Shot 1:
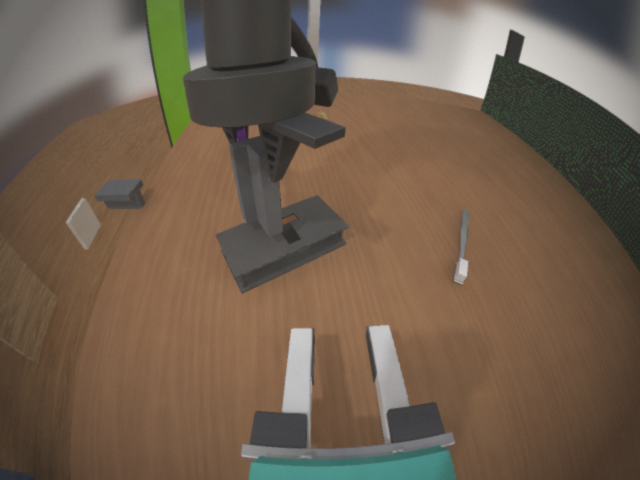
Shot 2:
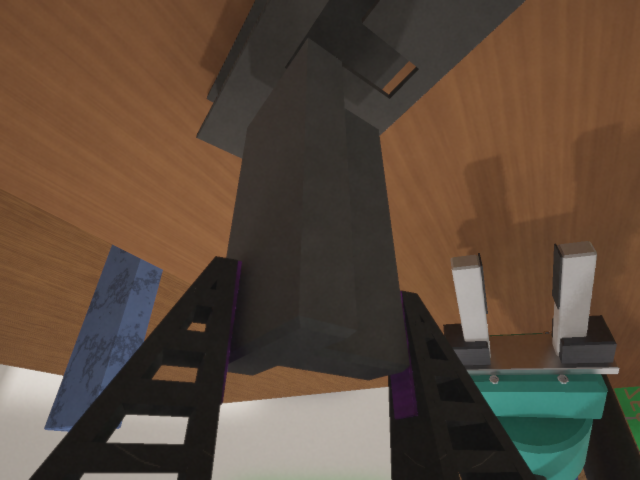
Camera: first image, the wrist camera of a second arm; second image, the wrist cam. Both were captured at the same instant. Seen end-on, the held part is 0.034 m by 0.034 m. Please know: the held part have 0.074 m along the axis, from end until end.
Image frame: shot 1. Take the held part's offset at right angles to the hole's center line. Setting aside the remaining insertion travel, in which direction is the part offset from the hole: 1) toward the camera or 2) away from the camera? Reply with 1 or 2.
1
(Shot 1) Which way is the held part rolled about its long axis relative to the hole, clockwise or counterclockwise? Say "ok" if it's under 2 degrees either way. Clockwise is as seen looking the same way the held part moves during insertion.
ok
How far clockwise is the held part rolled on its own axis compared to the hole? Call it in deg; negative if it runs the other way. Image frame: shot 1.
0
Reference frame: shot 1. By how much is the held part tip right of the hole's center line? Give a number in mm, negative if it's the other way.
-16.1
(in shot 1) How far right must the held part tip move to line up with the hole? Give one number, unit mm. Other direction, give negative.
16.1
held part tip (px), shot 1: [267, 223]
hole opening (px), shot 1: [286, 229]
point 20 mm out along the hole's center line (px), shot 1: [285, 213]
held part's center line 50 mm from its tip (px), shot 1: [261, 174]
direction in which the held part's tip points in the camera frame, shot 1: [-0.04, 0.68, 0.73]
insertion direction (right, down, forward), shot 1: [-0.04, 0.68, 0.73]
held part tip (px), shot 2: [323, 114]
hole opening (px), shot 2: [363, 54]
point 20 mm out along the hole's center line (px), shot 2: [368, 96]
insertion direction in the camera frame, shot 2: [0.00, -0.84, 0.54]
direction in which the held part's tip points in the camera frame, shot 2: [0.00, -0.84, 0.54]
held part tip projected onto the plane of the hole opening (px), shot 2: [323, 87]
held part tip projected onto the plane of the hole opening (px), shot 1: [269, 233]
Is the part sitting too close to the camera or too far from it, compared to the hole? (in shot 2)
Too far
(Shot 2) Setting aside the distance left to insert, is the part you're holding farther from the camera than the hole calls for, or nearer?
Farther
